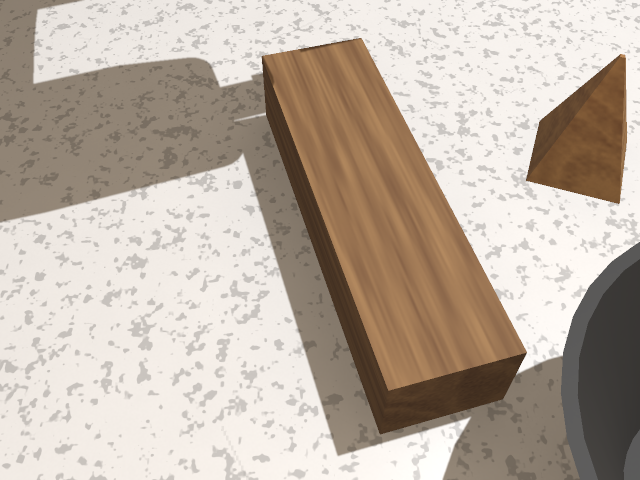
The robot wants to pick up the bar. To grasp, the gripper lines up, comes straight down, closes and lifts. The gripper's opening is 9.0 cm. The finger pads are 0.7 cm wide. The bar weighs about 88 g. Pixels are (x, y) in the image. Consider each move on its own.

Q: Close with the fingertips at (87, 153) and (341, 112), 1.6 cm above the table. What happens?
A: A finger hits the bar on the way in.

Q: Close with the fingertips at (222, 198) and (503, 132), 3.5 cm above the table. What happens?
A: The fingers miss it, and close on air.

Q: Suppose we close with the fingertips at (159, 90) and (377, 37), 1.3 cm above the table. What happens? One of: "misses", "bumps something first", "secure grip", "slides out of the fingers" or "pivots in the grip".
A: misses

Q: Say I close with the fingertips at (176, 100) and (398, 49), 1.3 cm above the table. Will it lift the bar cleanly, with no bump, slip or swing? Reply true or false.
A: false
